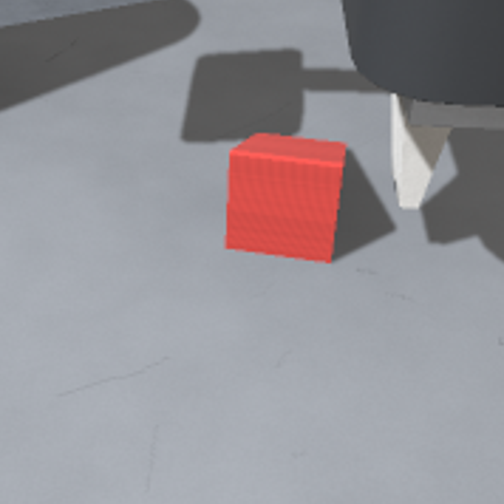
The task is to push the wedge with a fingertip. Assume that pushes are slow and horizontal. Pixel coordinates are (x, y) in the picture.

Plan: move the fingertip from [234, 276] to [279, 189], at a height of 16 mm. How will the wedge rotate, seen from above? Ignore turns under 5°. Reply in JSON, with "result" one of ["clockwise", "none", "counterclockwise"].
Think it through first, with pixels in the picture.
In the picture, it goes mostly up.
The center of mass is at [289, 181]. Projected to the push's height, it's at [291, 165].
The push's line passes through the center of mass.
Pushing up, through the center of mass, slides it with almost no turn.
Answer: {"result": "none"}
